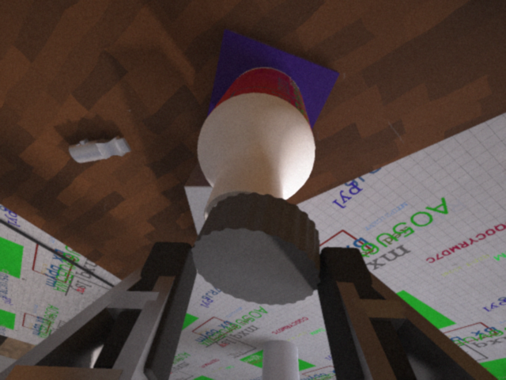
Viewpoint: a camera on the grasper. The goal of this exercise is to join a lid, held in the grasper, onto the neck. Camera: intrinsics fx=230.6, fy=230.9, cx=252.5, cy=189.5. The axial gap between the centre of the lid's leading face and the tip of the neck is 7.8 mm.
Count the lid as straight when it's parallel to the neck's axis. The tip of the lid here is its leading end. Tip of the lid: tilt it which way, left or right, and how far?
6° to the left
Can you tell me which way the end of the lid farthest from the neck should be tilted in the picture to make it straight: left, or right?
Right
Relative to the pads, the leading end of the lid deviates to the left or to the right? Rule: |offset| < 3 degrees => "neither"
Right
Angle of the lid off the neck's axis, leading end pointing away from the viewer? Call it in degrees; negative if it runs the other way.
-3
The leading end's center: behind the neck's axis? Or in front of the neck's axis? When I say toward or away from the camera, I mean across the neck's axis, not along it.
In front
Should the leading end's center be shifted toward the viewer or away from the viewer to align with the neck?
Away
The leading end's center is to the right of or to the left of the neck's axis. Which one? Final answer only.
Right
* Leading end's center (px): (260, 236)
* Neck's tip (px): (243, 222)
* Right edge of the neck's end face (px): (282, 227)
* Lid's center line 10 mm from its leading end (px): (253, 268)
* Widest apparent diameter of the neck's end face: 78 px
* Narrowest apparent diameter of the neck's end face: 56 px
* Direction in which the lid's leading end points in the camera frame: [0.20, -0.62, 0.76]
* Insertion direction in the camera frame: [0.09, -0.59, 0.80]
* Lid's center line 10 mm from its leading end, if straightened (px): (258, 268)
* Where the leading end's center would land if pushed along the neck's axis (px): (262, 216)
